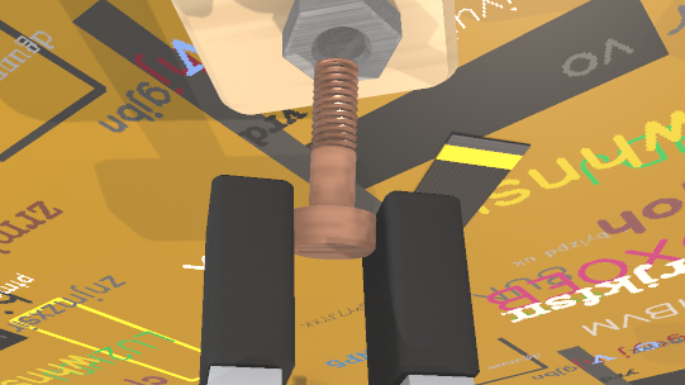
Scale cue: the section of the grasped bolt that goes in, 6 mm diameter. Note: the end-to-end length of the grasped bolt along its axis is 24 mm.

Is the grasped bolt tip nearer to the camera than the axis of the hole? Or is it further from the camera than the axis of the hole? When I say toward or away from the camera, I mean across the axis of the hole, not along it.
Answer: Further
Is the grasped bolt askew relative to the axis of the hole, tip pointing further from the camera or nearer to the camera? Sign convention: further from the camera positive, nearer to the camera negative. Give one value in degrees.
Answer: -17.0
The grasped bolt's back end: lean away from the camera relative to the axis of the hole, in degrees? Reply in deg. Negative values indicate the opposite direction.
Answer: 17.0
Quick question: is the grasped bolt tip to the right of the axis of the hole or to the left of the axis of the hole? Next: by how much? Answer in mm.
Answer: 1 mm left
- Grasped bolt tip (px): [336, 66]
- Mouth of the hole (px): [341, 49]
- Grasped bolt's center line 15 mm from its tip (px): [332, 178]
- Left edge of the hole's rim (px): [317, 50]
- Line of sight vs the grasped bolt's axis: 65.2 deg
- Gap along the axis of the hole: 1 mm
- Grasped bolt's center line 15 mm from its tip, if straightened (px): [340, 162]
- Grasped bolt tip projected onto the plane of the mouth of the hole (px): [336, 59]
